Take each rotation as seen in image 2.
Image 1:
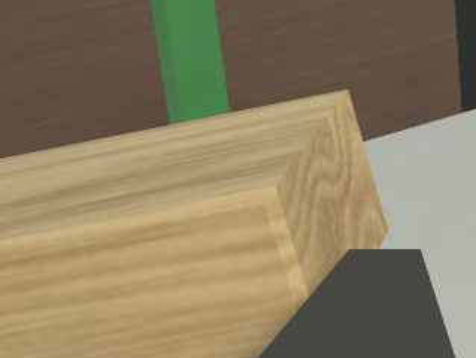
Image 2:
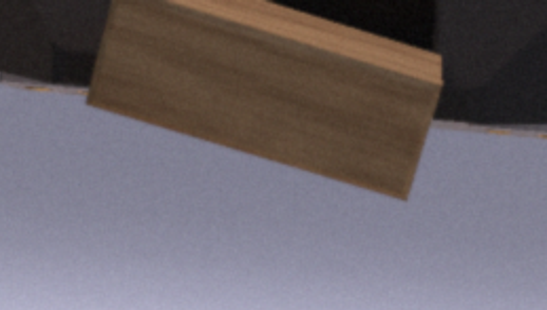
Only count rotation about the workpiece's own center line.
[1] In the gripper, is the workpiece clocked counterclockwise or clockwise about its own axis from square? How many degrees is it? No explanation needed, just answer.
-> 11.8° clockwise
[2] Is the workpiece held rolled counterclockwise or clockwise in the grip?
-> Clockwise
